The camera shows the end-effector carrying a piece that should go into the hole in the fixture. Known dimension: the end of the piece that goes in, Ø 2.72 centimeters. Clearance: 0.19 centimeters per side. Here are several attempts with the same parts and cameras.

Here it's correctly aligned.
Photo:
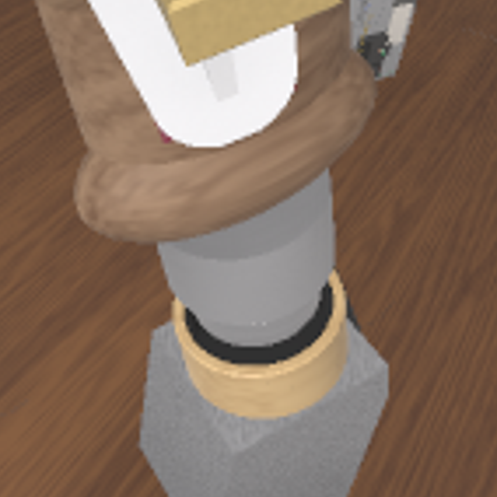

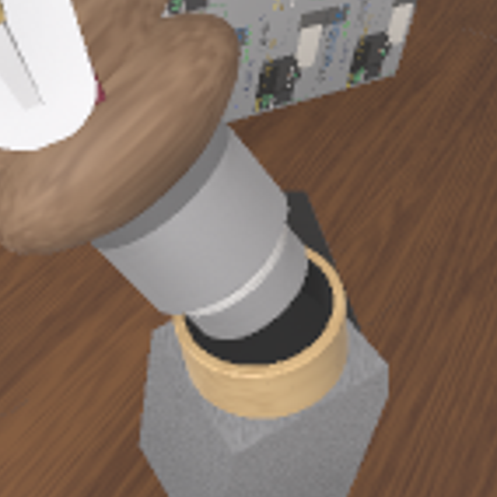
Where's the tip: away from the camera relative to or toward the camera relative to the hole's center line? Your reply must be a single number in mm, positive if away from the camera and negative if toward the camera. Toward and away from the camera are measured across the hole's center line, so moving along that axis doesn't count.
-1.8
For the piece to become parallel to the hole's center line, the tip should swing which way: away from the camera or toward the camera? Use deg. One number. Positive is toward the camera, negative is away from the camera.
-15.5
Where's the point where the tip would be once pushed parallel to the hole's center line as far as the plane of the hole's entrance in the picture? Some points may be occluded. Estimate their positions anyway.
(258, 309)

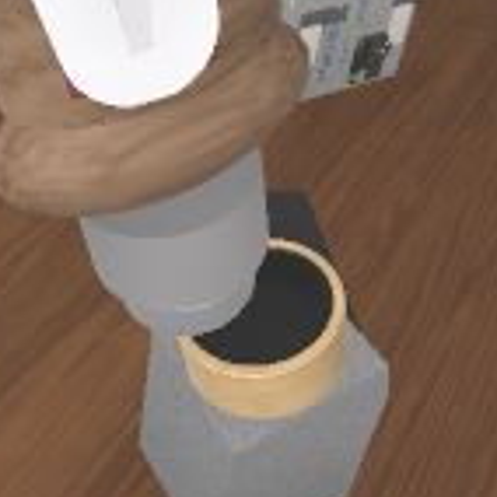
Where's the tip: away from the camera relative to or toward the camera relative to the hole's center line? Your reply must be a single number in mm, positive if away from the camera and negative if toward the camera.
-1.1
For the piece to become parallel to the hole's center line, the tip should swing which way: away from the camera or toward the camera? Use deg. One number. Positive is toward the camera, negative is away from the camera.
-0.8
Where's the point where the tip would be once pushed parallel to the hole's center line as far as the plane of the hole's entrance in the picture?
(198, 320)

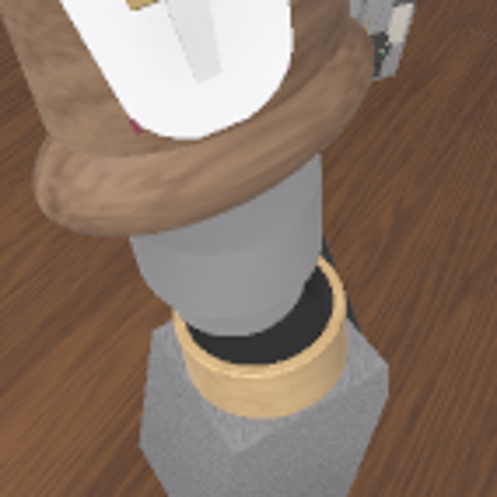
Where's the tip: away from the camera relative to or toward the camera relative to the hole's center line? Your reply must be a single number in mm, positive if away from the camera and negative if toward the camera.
-6.4
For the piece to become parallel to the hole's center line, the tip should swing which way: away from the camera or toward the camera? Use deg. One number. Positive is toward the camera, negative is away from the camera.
5.5
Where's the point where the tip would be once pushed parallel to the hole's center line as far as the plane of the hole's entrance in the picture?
(245, 329)

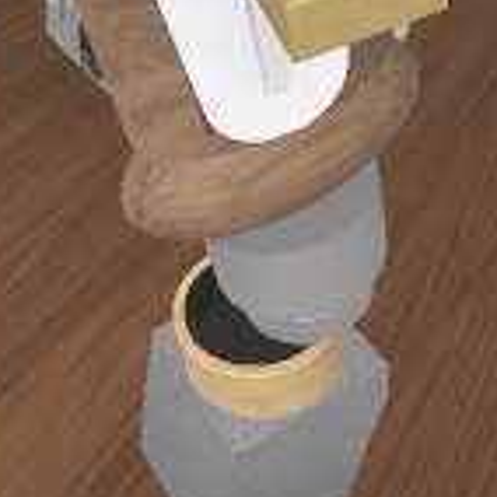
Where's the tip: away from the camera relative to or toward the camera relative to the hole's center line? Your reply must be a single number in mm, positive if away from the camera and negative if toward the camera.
-1.2
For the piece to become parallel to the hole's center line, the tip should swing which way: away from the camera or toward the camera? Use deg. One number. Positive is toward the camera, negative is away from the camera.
-1.4
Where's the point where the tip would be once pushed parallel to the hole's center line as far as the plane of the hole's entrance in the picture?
(308, 300)

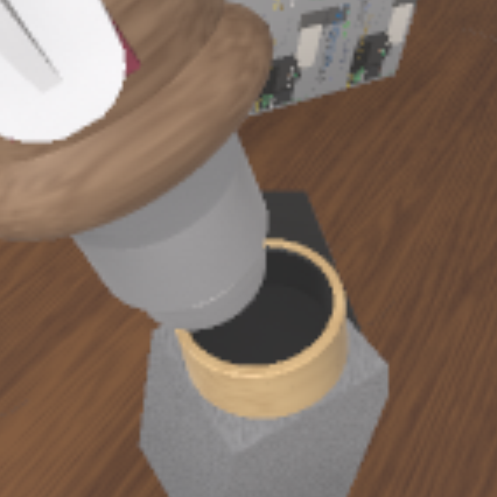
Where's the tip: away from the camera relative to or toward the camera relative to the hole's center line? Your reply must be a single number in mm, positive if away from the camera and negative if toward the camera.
-1.0
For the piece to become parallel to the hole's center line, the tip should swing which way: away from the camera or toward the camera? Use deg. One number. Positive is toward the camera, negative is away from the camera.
1.6
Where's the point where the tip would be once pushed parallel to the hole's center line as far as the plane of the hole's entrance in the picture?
(212, 316)

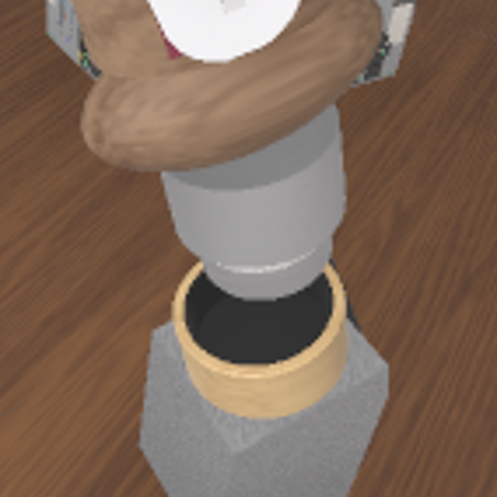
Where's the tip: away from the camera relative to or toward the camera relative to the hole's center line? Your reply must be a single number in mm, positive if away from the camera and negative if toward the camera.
5.2
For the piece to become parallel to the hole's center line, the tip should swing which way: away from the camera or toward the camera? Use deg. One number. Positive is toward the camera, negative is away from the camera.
-5.0
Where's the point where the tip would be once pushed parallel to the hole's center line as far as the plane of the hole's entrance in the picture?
(271, 281)

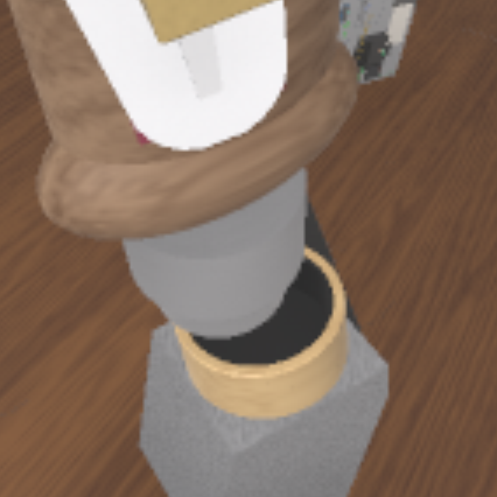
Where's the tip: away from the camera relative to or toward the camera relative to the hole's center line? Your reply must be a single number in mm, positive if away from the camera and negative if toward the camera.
-1.1
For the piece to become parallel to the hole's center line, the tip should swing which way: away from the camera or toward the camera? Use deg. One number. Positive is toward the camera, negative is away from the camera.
5.3
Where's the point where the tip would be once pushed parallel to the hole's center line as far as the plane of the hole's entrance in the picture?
(226, 313)
